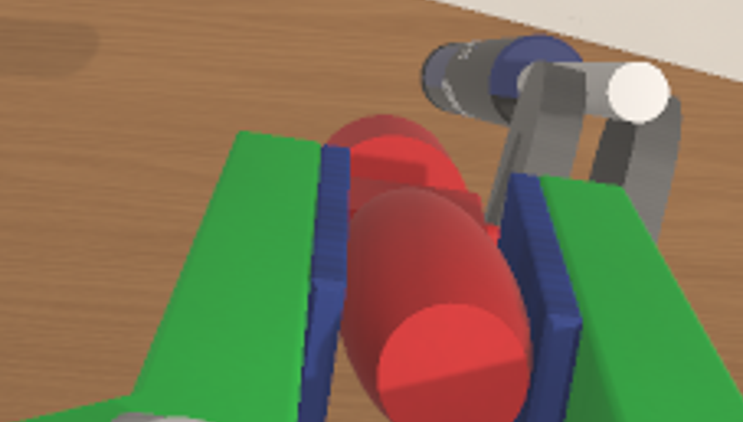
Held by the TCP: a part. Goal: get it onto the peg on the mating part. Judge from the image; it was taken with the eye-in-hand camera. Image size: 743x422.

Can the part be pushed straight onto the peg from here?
Not yet. Tilt the part's back end 7° up in the image, pivoting on its leading end. Shift the part 24.7 mm right and 9.0 mm up in the image. Then push it straight on.
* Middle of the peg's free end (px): [638, 91]
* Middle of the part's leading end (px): [382, 185]
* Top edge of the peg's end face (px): [638, 61]
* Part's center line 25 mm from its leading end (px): [404, 244]
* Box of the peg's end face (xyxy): [607, 61, 669, 122]
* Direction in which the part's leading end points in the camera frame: [0.02, -0.08, 1.00]
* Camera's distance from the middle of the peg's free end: 16.7 cm
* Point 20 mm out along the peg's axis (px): [690, 95]
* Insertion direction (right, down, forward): [0.03, 0.04, 1.00]
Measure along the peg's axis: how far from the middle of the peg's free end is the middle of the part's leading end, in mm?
Unclear when looking along the axis: about 0 to 3 mm. A side view would help.
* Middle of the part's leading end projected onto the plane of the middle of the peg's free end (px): [381, 184]
